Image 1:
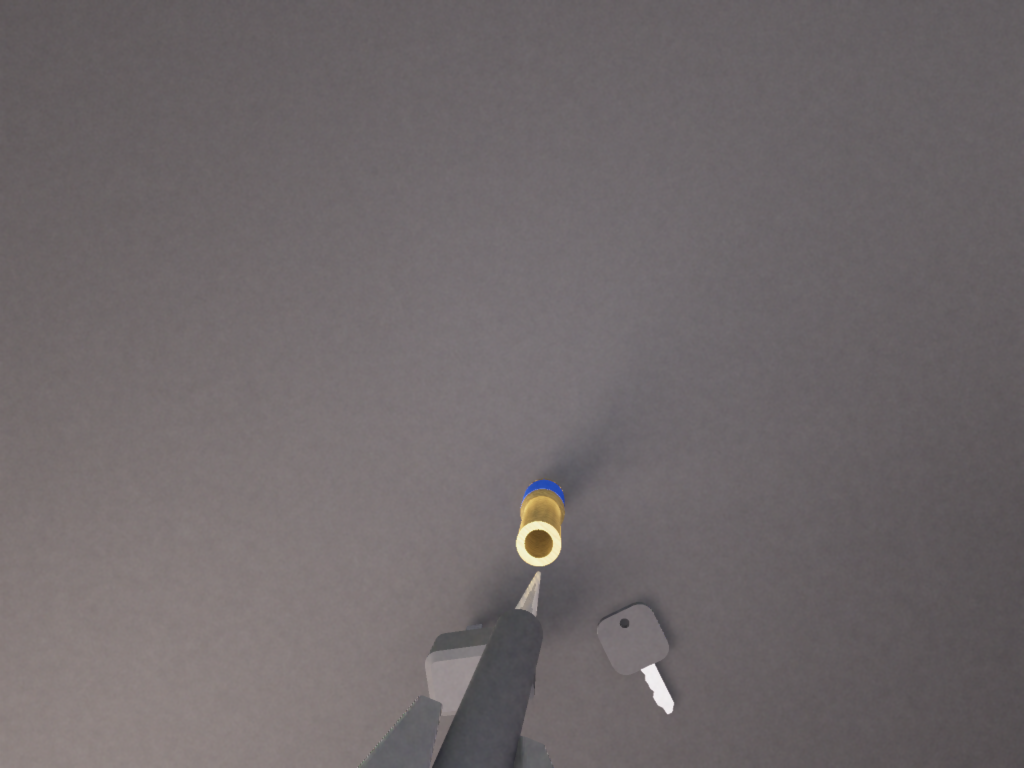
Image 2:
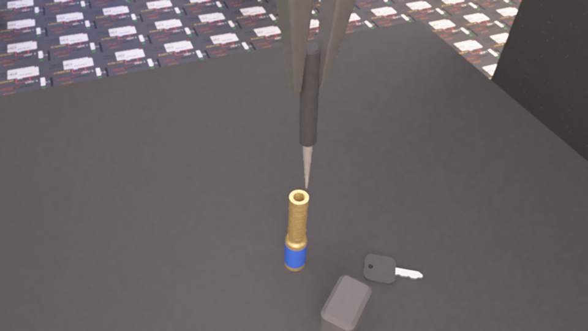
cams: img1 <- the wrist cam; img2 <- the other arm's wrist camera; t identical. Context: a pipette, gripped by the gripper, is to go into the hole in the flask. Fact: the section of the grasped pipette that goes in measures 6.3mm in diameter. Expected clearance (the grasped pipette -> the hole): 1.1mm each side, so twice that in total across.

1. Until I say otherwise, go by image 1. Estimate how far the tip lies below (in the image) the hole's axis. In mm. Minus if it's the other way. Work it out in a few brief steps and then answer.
Tip at (538, 573), hole at (538, 543)
Gap along the axis ≈ 12.5 mm
Pushed straight in, it lands at (539, 561)
Its miss has a component of 17.6 px toward the bottom of the picture
Scale that way ≈ 3.43 px/mm
Offset = 17.6 / 3.43 = 5.1 mm
Final answer: 5.1

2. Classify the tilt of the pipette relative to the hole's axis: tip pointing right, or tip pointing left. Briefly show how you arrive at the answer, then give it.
Tip at (538, 573)
50 mm back along its center line: (513, 647)
If it were straight, that would be at (531, 647)
The difference has a component of 17.2 px left
At about 5.1 px/mm, that's 17.2 / 5.1 = 3.4 mm
Its back end leans asin(3.4 / 50) = 4° that way, so its tip points right
Final answer: right

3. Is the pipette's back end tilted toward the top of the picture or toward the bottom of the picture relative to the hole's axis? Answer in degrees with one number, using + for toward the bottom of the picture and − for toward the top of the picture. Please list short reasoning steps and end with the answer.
Tip at (538, 573)
50 mm back along its center line: (513, 647)
If it were straight, that would be at (531, 647)
The difference has a component of 0.6 px toward the bottom of the picture
At about 5.1 px/mm, that's 0.6 / 5.1 = 0.1 mm
Its back end leans asin(0.1 / 50) = 0° that way
Final answer: 0
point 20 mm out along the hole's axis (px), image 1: (536, 562)
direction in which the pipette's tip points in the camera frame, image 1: [0.13, 0.00, 0.99]
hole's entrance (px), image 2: (299, 197)
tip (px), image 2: (306, 187)
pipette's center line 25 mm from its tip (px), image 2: (307, 161)
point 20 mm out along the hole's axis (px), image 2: (300, 176)
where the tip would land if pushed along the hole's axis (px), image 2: (305, 200)

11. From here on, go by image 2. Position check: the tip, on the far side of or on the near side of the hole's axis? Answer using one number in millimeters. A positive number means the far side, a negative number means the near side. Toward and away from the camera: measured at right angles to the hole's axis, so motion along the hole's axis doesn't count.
-2.6

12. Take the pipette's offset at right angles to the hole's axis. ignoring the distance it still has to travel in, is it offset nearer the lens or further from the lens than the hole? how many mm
nearer the lens, 2.6 mm
